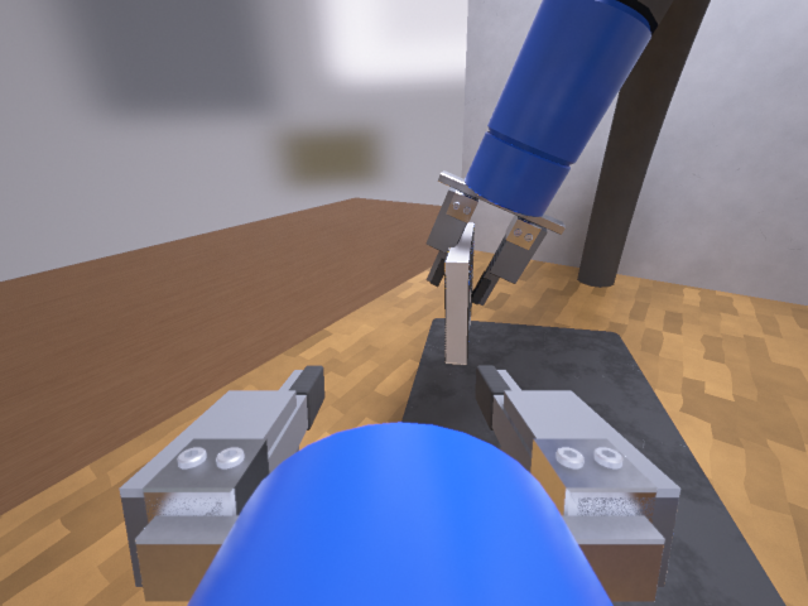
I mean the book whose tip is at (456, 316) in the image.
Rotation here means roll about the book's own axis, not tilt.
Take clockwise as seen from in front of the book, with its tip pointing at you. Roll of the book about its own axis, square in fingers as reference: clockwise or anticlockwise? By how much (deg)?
anticlockwise, 24 degrees
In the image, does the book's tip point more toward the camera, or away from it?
toward
